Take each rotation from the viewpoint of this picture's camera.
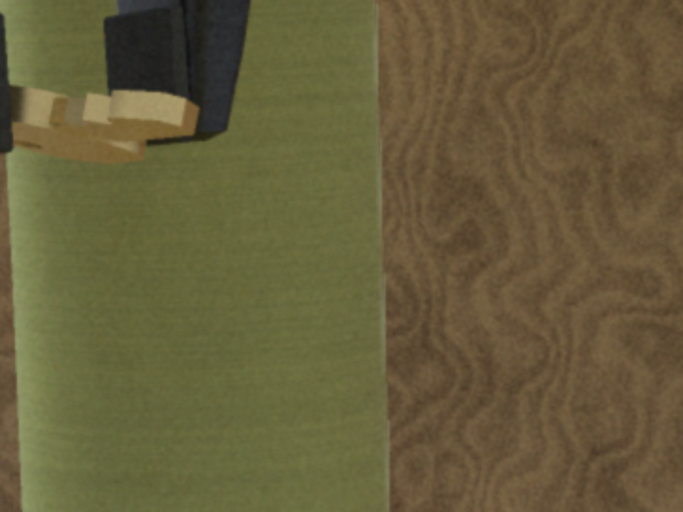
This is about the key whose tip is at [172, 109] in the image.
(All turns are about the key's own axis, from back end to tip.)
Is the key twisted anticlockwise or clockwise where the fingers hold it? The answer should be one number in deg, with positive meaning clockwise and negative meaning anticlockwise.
16
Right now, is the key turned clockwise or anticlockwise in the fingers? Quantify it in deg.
clockwise, 16°
